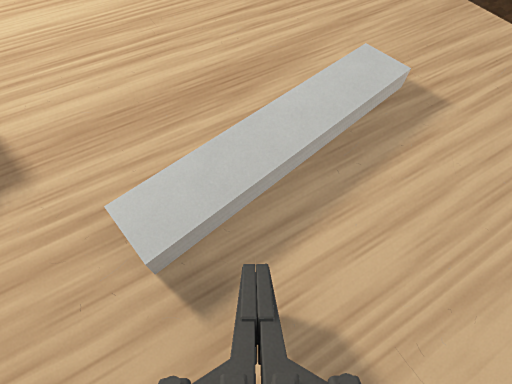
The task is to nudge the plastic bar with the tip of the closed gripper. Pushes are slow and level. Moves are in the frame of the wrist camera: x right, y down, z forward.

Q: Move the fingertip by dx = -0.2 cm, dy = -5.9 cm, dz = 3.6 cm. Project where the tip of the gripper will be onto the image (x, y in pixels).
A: (253, 159)

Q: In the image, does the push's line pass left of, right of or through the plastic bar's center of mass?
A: Left of it

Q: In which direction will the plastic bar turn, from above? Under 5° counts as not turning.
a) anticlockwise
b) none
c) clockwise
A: c

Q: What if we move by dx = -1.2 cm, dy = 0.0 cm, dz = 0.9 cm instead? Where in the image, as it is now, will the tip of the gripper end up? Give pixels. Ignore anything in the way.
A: (230, 277)

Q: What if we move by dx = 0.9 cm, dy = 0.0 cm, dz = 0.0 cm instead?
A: (275, 282)

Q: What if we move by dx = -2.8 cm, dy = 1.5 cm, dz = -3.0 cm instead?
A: (174, 353)
